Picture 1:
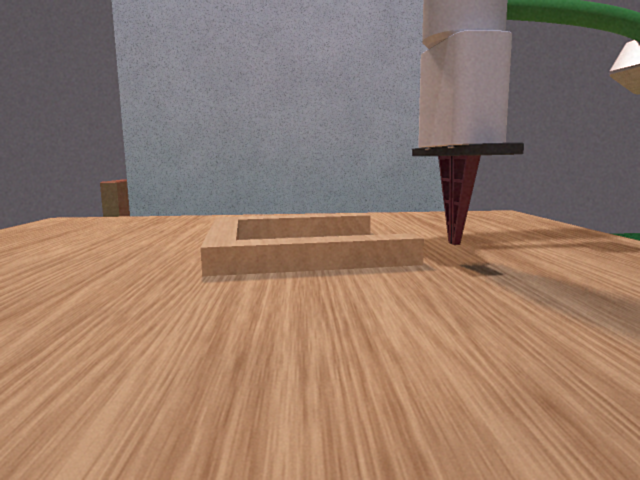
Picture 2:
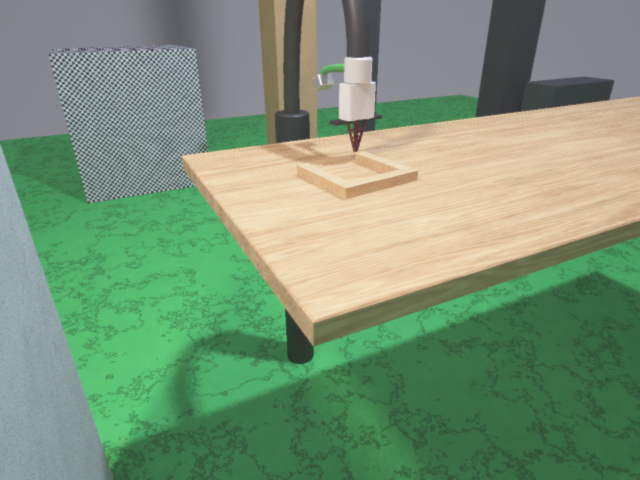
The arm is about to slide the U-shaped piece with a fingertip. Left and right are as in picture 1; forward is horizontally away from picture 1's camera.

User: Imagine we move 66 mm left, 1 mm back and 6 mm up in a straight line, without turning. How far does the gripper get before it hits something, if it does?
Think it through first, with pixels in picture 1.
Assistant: Path of the gripper's tip: [454, 244] to [352, 237]
Height above the table: 12 mm to 18 mm
After 21 mm, a finger hits the U-shaped piece at [422, 237].
Answer: About 21 mm
